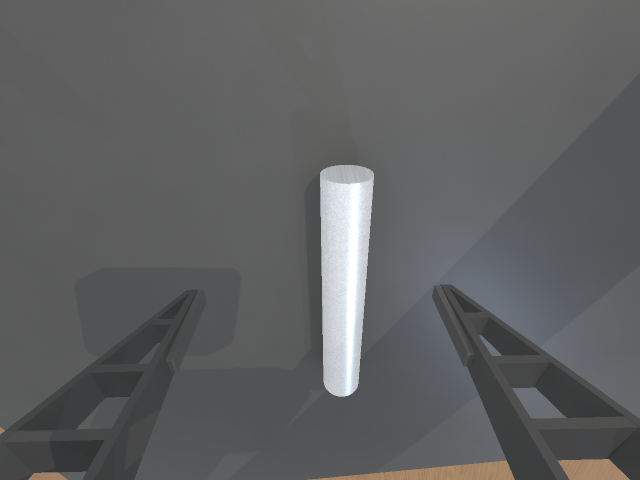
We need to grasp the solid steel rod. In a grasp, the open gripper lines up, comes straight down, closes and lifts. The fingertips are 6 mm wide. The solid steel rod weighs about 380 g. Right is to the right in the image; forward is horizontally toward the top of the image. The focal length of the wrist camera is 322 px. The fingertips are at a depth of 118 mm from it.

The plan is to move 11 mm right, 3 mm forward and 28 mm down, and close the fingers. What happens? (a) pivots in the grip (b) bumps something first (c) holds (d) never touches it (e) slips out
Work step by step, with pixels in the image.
Open fingertips: (249, 247) and (439, 244)
Their height above the table: 17 mm
Way in: clear.
The fingers overlap it by 5 mm from their tips.
They meet a corner or a slope.
That's too steep for friction to hold.
Answer: e

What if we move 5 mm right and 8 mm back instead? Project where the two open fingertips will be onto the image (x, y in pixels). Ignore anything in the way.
(223, 311) and (441, 307)

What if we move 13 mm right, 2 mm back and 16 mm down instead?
(249, 271) and (450, 267)

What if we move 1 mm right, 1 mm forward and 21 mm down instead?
(221, 261) and (419, 257)

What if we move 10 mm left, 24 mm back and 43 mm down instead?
(219, 275) and (379, 272)
